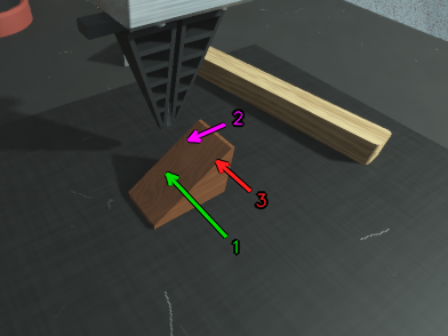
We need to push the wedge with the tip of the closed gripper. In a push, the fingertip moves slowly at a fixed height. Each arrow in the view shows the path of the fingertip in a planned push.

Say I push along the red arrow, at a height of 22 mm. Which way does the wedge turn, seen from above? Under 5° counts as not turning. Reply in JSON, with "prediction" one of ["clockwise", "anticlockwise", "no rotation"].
{"prediction": "anticlockwise"}
